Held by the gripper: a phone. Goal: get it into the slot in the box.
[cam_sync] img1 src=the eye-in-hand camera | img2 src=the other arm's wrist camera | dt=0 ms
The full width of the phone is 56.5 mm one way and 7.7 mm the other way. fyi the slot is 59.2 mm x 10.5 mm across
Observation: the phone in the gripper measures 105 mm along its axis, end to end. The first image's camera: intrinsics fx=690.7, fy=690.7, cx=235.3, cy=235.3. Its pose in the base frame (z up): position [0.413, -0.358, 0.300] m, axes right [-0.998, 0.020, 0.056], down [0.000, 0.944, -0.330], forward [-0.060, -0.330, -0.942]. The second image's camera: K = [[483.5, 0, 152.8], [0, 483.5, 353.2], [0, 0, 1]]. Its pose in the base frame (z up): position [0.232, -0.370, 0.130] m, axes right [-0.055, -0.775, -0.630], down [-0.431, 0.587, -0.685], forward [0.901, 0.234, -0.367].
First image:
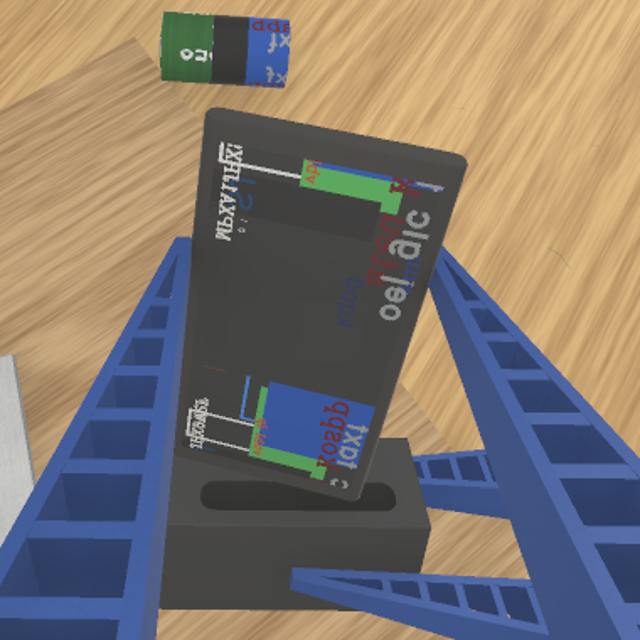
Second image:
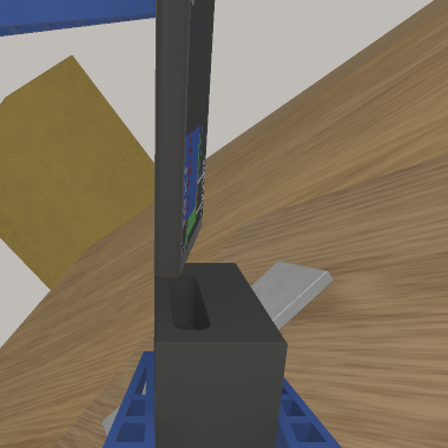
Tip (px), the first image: [264, 468]
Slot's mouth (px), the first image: [298, 495]
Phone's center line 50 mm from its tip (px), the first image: [292, 335]
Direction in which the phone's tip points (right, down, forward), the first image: [-0.12, 0.85, 0.52]
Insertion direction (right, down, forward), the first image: [-0.01, 0.85, 0.52]
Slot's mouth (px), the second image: [186, 296]
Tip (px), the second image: [181, 247]
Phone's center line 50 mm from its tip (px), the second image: [187, 75]
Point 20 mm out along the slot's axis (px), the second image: [188, 234]
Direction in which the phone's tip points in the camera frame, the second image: [-0.01, 0.86, 0.51]
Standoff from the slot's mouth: 13.8 mm
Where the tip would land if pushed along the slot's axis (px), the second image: [180, 287]
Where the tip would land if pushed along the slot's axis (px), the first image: [262, 499]

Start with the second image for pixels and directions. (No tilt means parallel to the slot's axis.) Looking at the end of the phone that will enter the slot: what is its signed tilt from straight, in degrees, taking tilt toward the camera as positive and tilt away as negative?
-6°

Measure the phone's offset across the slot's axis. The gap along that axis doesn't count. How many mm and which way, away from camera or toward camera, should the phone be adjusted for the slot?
10.6 mm toward the camera.

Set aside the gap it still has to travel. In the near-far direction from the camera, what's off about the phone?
It's too far from the camera.

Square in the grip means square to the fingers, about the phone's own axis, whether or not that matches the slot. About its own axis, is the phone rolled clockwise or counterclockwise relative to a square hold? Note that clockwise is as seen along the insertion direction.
Clockwise

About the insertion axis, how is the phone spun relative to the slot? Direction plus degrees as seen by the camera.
CW 12°

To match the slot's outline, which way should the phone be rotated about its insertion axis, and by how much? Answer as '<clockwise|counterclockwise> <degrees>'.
counterclockwise 12
